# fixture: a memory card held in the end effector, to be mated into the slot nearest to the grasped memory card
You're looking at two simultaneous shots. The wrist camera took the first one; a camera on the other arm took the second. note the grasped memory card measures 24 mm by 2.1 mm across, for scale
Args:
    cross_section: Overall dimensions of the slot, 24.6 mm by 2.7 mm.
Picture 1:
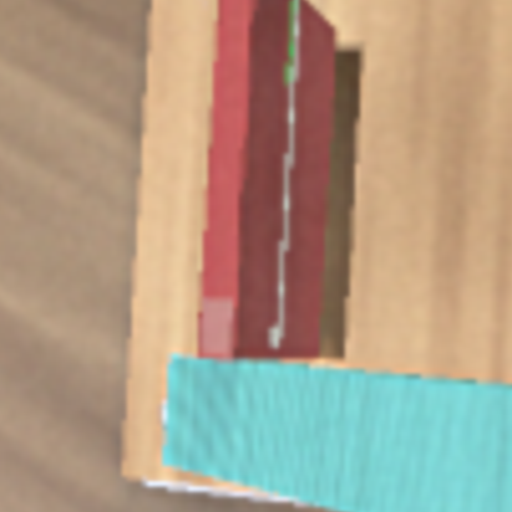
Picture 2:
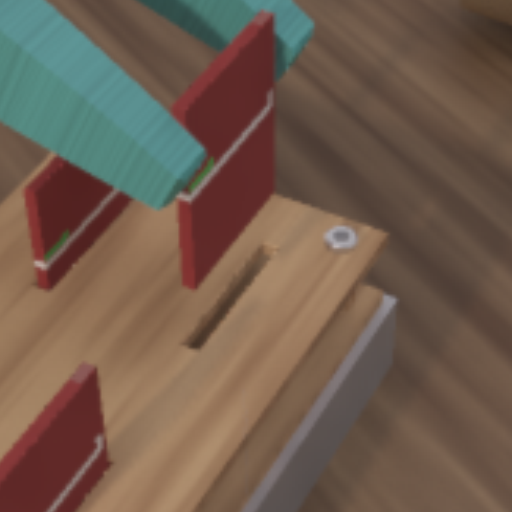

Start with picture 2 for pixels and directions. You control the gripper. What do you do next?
It's lined up and straight, so push it straight in.
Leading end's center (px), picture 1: x=312, y=194
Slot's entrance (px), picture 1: x=334, y=202
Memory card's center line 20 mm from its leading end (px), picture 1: x=263, y=170
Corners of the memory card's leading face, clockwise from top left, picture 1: x=307, y=30, x=337, y=30, x=318, y=360, x=287, y=358
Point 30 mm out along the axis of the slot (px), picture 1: x=265, y=168
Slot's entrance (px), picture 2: x=231, y=293
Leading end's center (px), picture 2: x=230, y=238
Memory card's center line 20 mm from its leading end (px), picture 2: x=227, y=129
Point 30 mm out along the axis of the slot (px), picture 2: x=227, y=137
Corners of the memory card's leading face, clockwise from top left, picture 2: x=263, y=188, x=275, y=192, x=195, y=292, x=182, y=287
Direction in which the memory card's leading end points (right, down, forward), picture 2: [0.05, 0.72, 0.69]
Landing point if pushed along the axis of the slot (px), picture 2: x=231, y=292
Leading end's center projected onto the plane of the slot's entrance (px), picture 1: x=335, y=205
